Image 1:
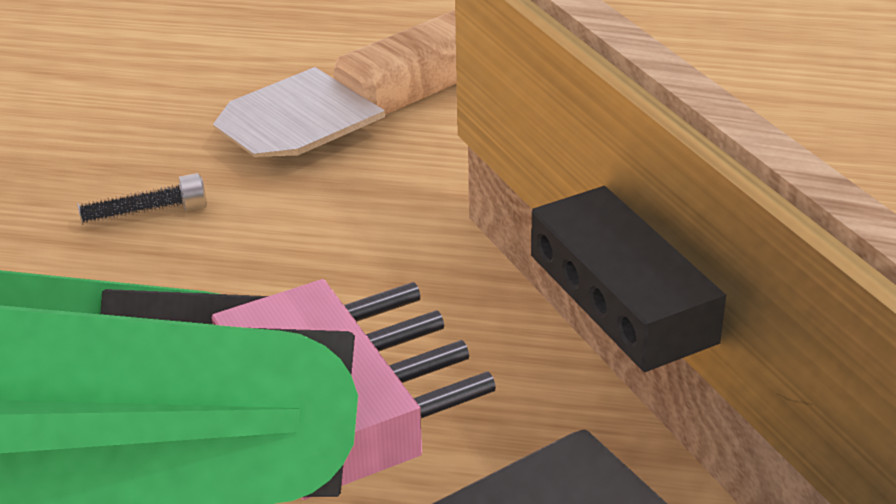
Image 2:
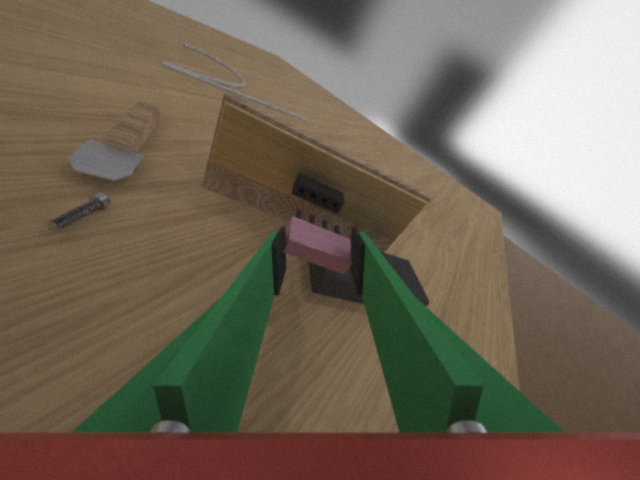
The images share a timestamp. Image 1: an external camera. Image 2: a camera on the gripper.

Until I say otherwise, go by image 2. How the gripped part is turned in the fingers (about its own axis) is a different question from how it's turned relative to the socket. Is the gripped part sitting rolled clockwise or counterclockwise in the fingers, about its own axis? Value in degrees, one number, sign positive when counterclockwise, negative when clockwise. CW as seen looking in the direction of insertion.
-27

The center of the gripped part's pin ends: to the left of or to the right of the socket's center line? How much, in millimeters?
0.0 mm

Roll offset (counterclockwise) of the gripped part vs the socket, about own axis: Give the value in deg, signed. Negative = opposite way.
0
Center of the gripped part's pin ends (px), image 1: (451,334)
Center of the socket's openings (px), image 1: (584,287)
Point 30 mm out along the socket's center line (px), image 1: (412,348)
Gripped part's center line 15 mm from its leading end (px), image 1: (361,366)
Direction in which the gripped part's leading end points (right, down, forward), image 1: [0.89, -0.29, 0.36]
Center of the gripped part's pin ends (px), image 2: (318,219)
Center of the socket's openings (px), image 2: (318,198)
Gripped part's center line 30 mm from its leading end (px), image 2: (318,255)
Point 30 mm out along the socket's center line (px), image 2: (318,226)
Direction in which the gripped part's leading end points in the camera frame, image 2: [0.00, -0.61, 0.79]
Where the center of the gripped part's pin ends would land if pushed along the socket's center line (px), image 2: (318,199)
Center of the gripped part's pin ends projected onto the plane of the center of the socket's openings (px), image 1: (584,288)
